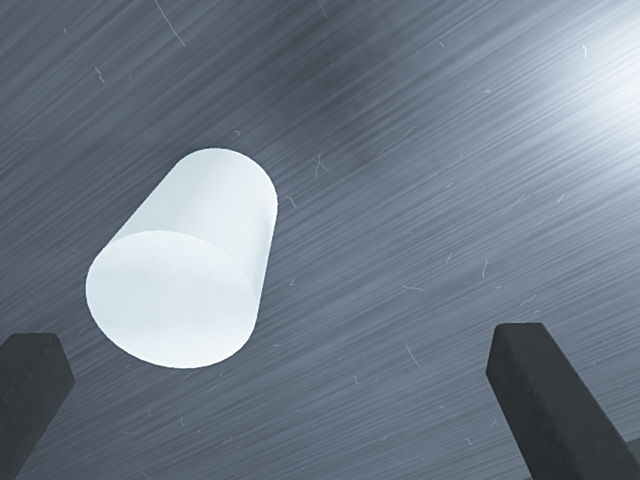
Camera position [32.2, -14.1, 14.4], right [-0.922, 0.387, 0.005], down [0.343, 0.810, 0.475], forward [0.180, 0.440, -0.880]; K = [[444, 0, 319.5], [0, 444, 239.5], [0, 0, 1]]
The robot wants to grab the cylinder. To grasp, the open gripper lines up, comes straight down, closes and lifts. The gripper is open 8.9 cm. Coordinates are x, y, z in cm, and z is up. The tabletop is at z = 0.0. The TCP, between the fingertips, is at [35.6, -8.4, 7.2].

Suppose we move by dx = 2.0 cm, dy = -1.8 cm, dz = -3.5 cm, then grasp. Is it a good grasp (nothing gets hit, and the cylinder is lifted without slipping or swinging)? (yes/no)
yes

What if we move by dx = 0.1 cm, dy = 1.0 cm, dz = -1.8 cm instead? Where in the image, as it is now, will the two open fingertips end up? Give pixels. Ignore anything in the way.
[125, 336] and [470, 329]

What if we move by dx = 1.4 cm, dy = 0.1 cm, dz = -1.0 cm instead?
[44, 346] and [415, 338]

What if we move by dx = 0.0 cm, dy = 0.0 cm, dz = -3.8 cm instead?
[134, 263] and [443, 256]

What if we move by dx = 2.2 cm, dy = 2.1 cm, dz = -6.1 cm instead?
[137, 296] and [382, 290]
